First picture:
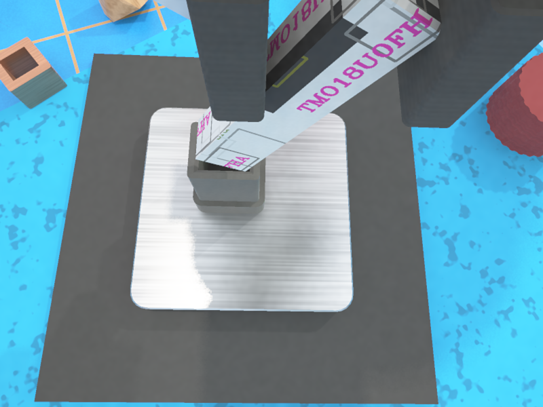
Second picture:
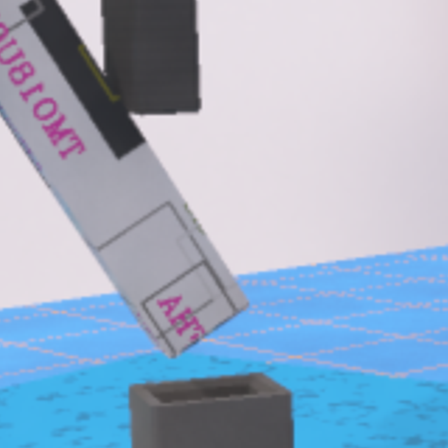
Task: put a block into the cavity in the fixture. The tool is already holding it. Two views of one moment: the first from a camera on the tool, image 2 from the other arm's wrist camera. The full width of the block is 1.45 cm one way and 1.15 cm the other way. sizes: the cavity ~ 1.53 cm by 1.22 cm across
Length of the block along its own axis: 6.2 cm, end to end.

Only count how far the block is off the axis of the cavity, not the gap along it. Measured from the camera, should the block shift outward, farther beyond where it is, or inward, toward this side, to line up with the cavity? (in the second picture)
Inward

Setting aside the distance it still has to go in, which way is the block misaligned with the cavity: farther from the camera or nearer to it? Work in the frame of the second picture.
Farther

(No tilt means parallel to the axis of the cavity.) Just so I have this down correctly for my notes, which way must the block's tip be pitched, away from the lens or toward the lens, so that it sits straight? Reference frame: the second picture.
Toward

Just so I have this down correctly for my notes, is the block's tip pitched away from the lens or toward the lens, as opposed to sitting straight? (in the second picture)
Away

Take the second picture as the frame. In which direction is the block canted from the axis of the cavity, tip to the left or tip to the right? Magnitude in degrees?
right, 29°

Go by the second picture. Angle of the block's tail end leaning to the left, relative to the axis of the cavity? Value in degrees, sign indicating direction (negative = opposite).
+29
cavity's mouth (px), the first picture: [224, 150]
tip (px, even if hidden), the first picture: [220, 147]
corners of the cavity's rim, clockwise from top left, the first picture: [200, 131], [251, 132], [249, 170], [197, 168]
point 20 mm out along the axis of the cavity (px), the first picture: [218, 117]
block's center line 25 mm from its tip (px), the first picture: [270, 103]
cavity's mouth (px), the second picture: [209, 388]
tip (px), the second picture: [202, 326]
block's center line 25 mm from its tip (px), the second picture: [113, 190]
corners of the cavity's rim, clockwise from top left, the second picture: [150, 386], [247, 377], [269, 391], [168, 401]
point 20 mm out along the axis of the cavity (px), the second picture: [203, 256]
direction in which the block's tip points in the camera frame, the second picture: [0.48, 0.81, 0.34]
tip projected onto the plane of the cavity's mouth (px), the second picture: [205, 385]
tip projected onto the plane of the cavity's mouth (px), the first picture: [223, 160]

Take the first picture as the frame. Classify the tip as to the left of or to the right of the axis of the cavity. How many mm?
left, 0.9 mm

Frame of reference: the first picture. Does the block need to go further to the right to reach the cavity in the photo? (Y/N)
Y
